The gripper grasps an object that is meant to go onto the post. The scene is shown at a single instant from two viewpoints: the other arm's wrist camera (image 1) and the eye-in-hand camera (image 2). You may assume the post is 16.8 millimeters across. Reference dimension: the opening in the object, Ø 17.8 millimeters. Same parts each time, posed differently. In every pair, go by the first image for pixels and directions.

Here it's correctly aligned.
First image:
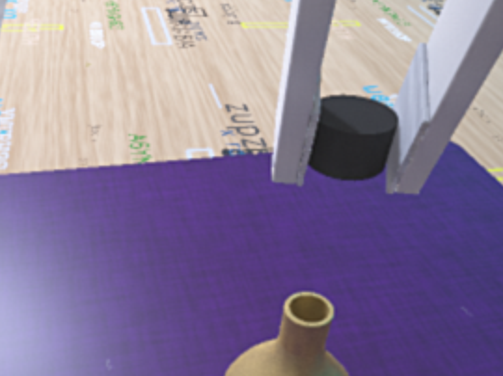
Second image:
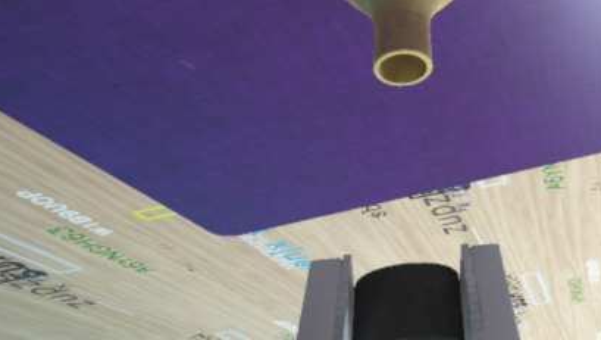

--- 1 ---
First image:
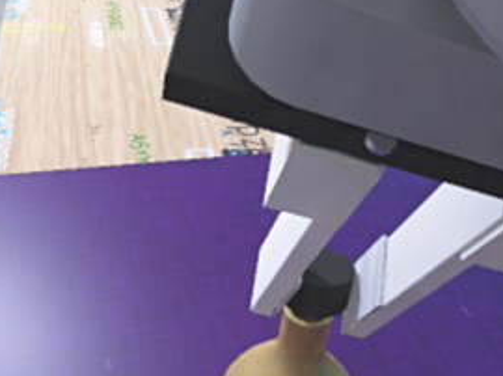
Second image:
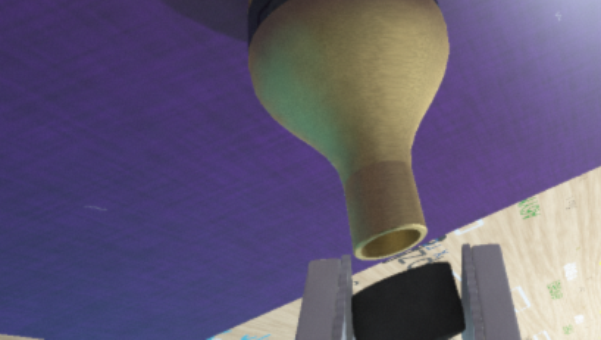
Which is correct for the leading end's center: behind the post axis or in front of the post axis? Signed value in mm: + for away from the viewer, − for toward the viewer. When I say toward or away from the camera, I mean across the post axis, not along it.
-5.3
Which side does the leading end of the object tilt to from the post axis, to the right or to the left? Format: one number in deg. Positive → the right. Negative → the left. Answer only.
3
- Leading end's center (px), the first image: (314, 298)
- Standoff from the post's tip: 9.4 mm

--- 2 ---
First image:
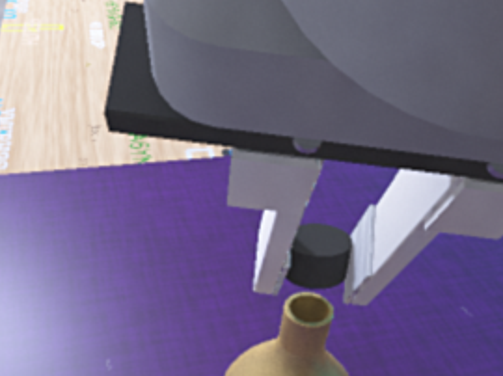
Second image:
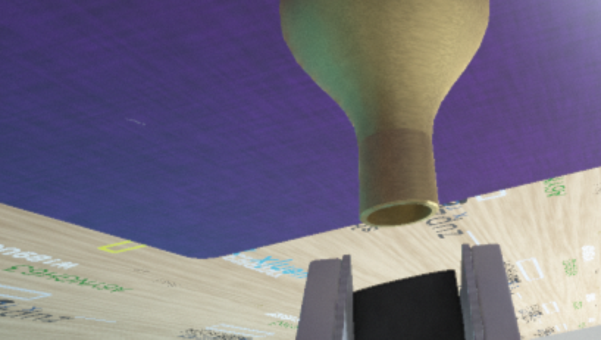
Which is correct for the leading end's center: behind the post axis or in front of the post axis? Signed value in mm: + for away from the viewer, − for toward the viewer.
5.7
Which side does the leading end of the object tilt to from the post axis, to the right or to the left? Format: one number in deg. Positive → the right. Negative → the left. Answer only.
5
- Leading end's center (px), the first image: (313, 272)
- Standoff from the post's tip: 11.0 mm

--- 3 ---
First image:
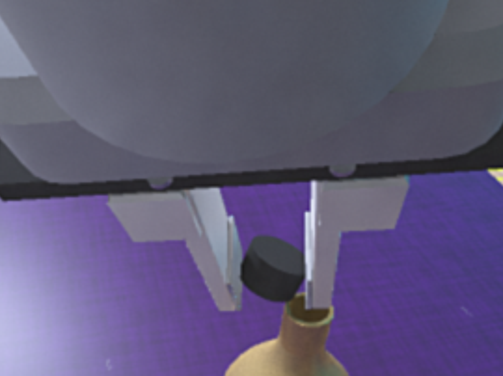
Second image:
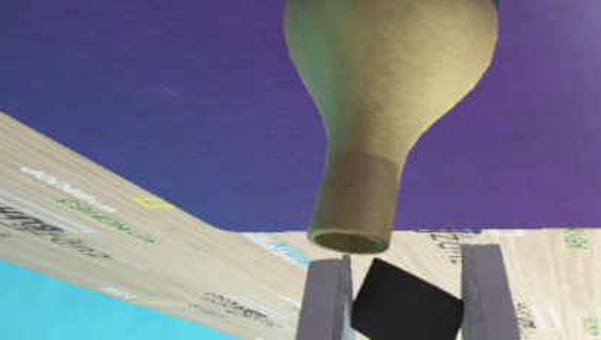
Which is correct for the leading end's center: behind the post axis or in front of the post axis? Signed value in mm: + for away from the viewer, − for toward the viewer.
4.8
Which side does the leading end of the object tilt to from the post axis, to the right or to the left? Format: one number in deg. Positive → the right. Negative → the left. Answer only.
-17
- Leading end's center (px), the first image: (266, 283)
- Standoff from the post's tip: 3.8 mm

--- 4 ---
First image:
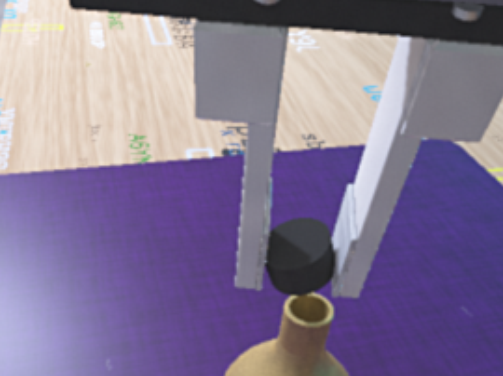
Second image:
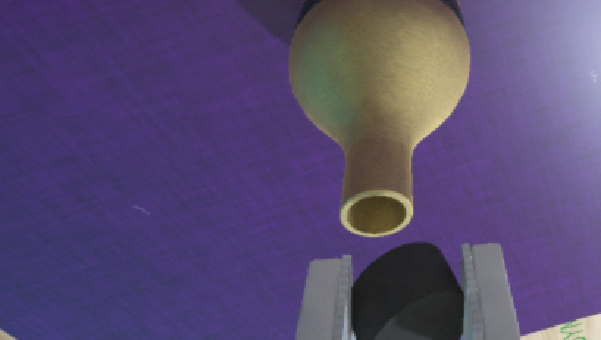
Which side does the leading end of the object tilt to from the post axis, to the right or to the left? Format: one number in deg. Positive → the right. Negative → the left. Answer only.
19
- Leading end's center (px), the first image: (303, 270)
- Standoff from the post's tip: 15.9 mm
